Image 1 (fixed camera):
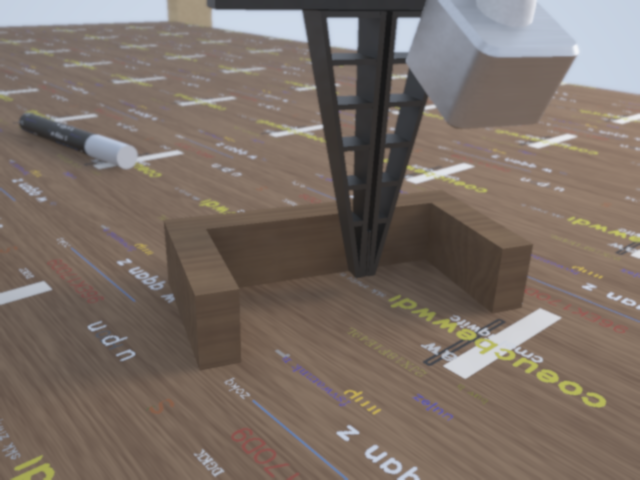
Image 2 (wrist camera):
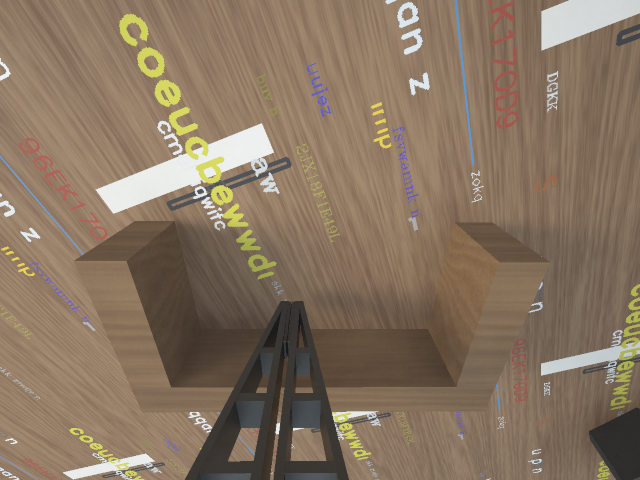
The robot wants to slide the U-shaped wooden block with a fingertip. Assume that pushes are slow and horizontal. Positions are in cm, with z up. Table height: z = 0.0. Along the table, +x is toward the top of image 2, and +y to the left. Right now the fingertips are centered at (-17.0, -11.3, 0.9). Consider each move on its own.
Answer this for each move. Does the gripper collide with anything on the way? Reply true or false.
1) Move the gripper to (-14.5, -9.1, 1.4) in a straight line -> false
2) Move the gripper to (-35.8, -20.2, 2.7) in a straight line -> true
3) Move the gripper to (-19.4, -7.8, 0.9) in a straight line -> true
